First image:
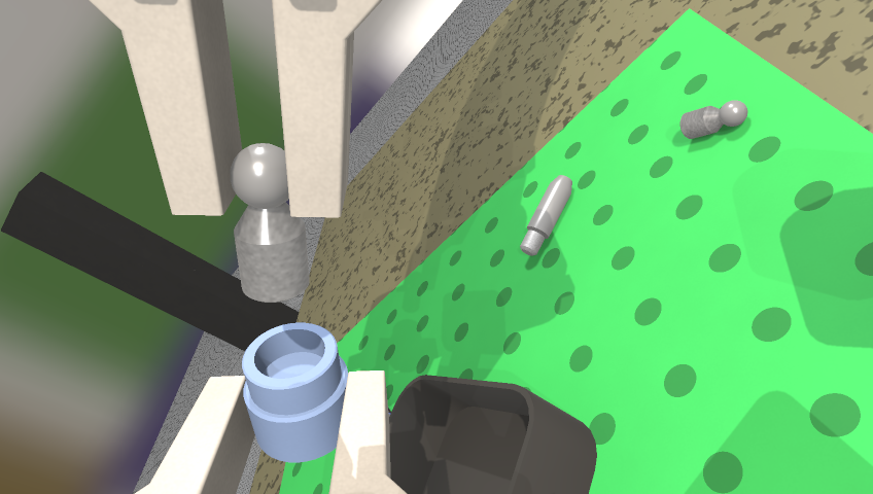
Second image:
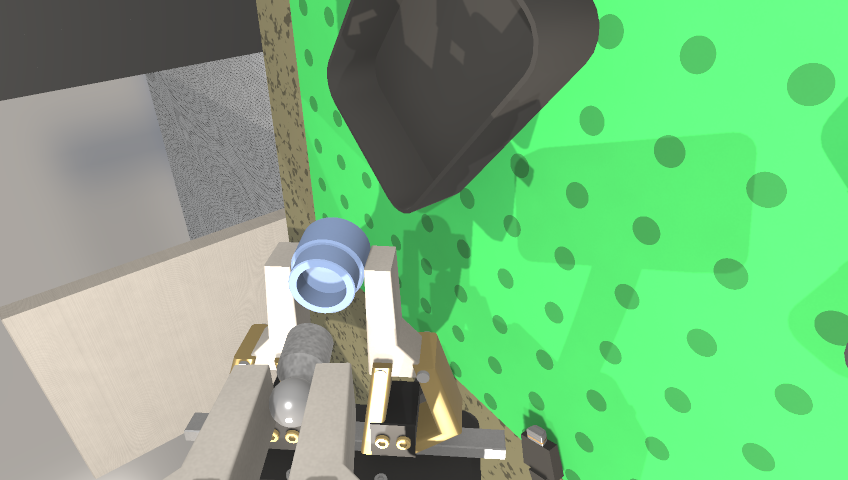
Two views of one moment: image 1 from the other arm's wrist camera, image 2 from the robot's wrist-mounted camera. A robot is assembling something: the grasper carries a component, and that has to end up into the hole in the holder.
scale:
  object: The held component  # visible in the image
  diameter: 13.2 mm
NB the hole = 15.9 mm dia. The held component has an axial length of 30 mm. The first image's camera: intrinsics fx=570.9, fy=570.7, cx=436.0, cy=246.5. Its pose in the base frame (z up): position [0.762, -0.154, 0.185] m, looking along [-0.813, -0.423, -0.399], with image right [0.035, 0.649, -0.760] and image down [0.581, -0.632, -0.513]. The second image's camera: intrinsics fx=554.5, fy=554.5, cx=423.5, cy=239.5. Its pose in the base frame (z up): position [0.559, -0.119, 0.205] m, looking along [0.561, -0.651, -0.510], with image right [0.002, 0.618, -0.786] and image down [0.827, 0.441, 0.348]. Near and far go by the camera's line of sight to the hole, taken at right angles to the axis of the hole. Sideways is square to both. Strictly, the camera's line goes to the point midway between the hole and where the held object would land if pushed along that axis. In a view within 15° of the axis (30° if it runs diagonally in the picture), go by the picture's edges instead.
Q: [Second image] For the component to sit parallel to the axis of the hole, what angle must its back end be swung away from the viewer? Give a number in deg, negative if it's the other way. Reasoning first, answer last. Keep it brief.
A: Leading end at [310, 340]
20 mm back along its center line: [296, 391]
If it were straight, that would be at [291, 394]
The difference has a component of 4.8 px toward the viewer
At about 2.67 px/mm, that's 4.8 / 2.67 = 1.8 mm
Its back end leans asin(1.8 / 20) = 5° that way, so its leading end points away from the viewer
So: 5

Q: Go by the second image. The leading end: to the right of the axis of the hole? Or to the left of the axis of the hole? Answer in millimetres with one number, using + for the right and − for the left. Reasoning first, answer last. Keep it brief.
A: Leading end at [310, 340], hole at [321, 287]
Gap along the axis ≈ 21.3 mm
Pushed straight in, it lands at [326, 294]
Its miss has a component of 6.7 px to the right
Scale that way ≈ 3.2 px/mm
Offset = 6.7 / 3.2 = 2.1 mm
So: 2.1

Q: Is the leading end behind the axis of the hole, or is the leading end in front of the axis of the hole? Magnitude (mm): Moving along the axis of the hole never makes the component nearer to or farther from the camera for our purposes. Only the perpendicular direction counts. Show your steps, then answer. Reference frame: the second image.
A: The second image: leading end at [310, 340], hole at [321, 287]
The first image: leading end at [276, 285], hole at [289, 352]
Let g be the gap along the axis, d the offset away from the second image's camera, and s the offset to the right in the second image
s ≈ 2.1 mm
In the second image it looks 15.1 mm out along the axis: 0.64 g + 0.77 d - 0.01 s = 15.1
In the first image it looks 13.9 mm out along the axis: 0.74 g - 0.52 d - 0.42 s = 13.9
Solving: g = 21.3 mm, d = 1.9 mm
So: 1.9 mm behind
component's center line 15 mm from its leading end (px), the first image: [269, 219]
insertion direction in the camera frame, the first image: [0.02, 0.83, 0.56]
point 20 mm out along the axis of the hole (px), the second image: [306, 330]
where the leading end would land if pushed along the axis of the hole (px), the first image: [293, 360]
